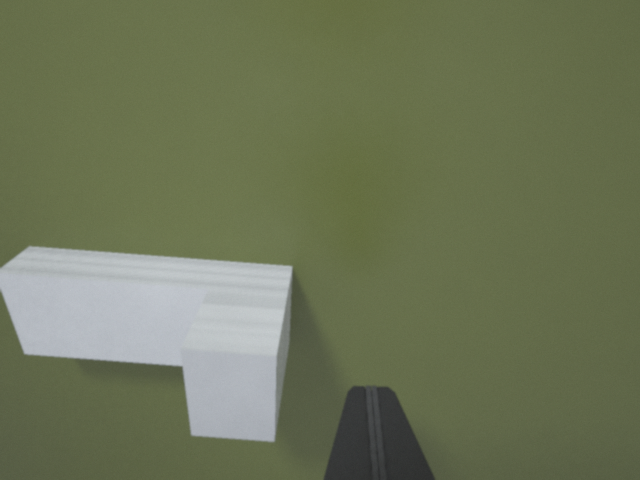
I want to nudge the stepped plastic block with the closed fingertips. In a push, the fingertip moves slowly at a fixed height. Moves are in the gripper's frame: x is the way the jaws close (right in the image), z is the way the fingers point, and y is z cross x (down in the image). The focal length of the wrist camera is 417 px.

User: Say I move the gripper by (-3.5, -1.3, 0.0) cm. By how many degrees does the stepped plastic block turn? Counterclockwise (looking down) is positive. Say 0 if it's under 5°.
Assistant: 11
